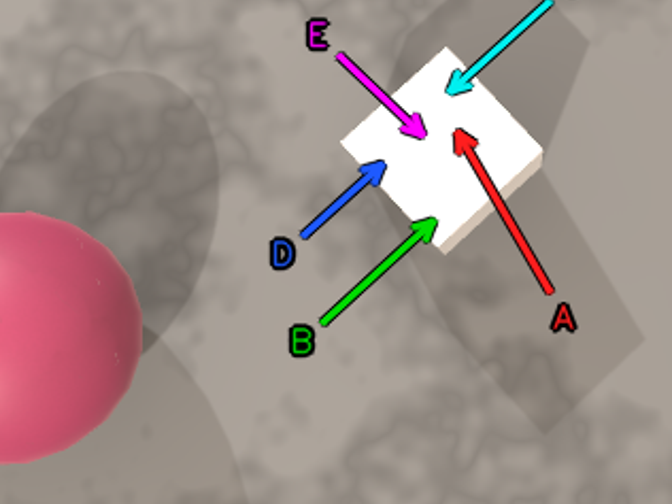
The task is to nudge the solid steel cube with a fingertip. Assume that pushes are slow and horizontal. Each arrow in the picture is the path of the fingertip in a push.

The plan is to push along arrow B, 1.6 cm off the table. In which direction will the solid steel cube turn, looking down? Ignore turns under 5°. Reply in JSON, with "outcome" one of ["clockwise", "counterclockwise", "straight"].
{"outcome": "counterclockwise"}
